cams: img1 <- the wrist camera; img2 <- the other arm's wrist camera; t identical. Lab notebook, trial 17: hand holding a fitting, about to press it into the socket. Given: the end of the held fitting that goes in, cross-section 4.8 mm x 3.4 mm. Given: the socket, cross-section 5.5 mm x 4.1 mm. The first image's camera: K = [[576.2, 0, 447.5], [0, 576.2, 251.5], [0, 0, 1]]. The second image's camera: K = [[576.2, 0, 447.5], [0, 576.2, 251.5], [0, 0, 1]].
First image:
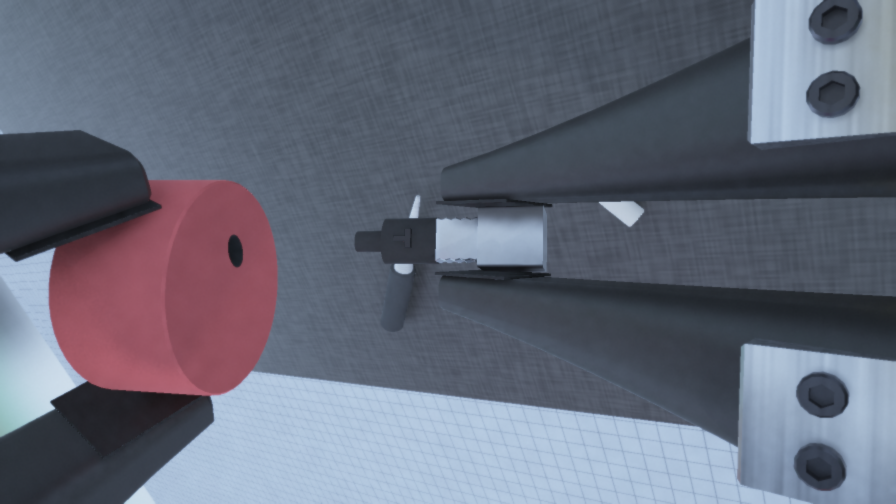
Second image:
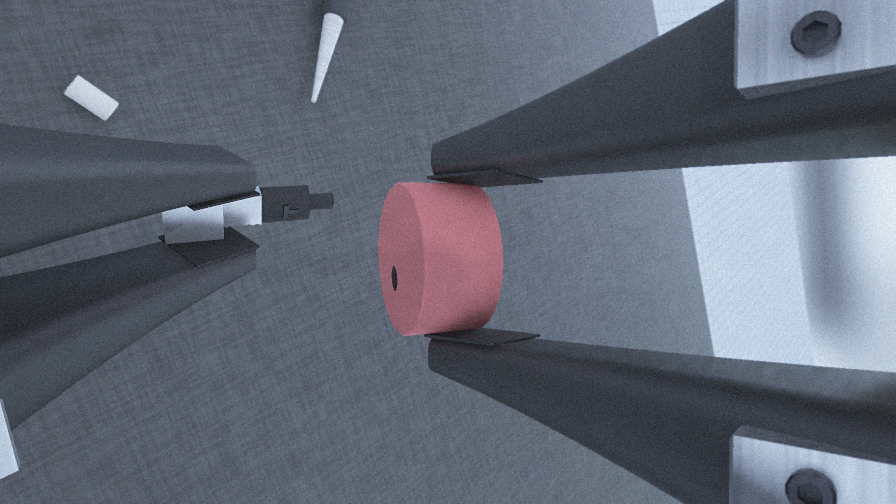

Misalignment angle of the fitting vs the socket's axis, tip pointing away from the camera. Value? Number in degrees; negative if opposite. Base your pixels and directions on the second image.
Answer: 4
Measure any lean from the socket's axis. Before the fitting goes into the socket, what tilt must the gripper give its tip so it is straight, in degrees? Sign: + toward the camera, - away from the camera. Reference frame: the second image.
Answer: +4°
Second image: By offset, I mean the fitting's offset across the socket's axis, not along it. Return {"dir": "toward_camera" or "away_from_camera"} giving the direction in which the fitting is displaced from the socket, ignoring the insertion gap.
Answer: {"dir": "away_from_camera"}
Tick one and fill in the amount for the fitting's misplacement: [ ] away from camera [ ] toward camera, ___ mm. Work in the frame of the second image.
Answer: Away from camera, 39 mm
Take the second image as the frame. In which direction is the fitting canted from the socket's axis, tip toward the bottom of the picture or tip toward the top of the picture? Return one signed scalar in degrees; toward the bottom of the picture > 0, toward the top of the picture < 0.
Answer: -4
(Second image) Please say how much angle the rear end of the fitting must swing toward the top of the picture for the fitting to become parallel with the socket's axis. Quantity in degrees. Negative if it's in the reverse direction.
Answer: 4
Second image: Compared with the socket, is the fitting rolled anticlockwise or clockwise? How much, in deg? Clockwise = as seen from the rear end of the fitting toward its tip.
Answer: Clockwise, 44 deg
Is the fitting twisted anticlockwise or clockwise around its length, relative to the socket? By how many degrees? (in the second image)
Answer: Clockwise, 44 deg
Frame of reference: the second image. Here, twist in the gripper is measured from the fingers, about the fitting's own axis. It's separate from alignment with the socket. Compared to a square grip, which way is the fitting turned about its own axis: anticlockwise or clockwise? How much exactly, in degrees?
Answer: Clockwise, 9 deg
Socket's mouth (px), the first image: (235, 251)
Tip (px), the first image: (357, 241)
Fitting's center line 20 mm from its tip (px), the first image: (443, 240)
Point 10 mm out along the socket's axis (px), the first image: (298, 252)
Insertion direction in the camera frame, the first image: [-0.99, -0.02, 0.15]
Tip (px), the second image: (332, 200)
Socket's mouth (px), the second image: (394, 278)
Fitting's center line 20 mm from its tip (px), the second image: (255, 205)
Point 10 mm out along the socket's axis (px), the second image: (348, 281)
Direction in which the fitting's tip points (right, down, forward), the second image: [0.89, -0.11, 0.44]
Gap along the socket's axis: 5 mm
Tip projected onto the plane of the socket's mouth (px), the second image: (350, 200)
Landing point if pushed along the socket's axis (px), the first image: (335, 241)
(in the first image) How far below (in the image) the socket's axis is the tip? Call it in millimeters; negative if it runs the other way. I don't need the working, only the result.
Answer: -2
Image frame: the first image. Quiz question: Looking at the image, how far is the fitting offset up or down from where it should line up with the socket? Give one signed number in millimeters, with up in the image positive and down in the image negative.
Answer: +2 mm
